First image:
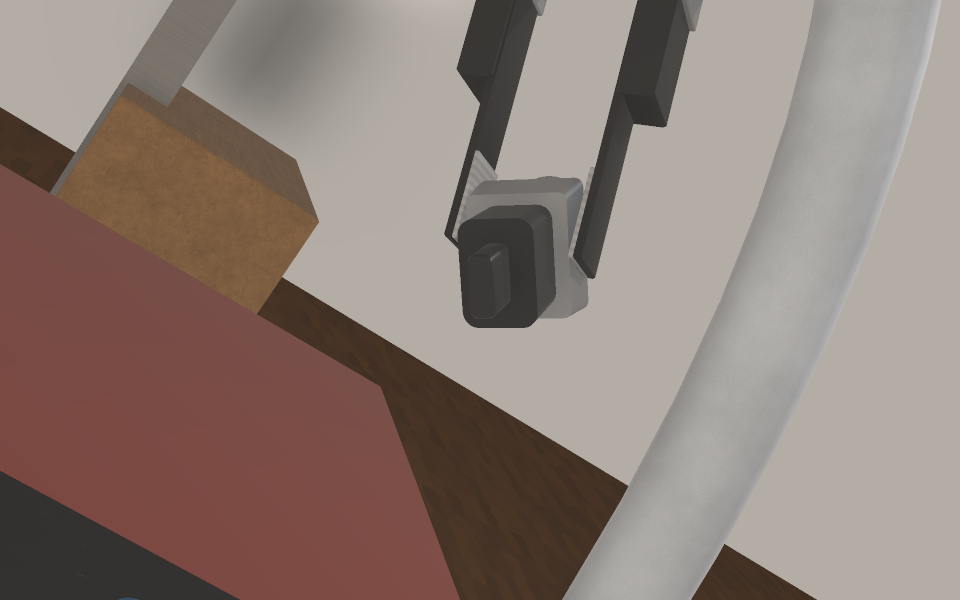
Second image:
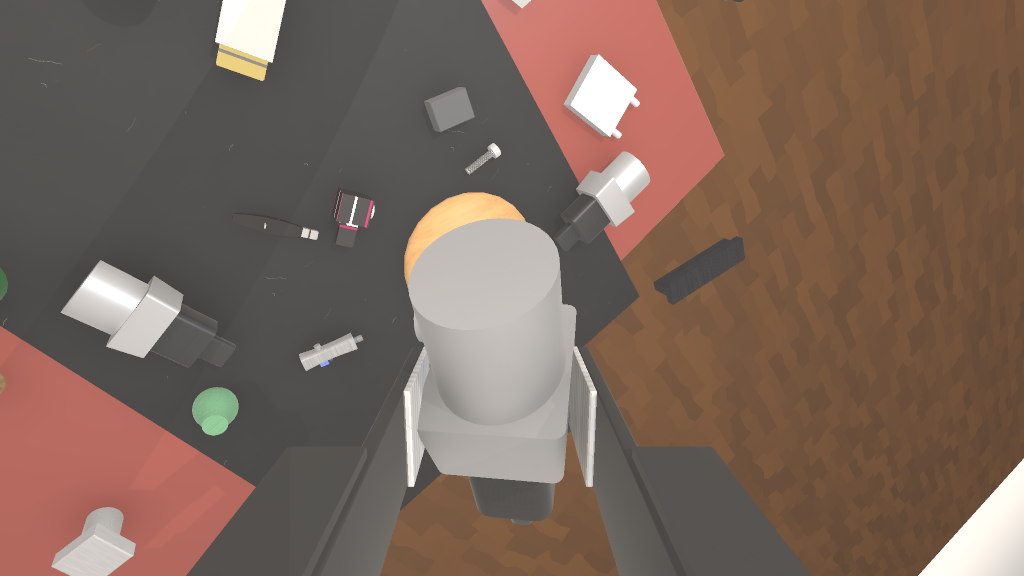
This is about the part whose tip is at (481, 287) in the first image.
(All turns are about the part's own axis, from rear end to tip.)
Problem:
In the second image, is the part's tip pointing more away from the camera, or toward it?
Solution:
Away

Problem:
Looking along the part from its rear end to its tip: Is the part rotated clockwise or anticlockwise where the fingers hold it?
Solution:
Clockwise
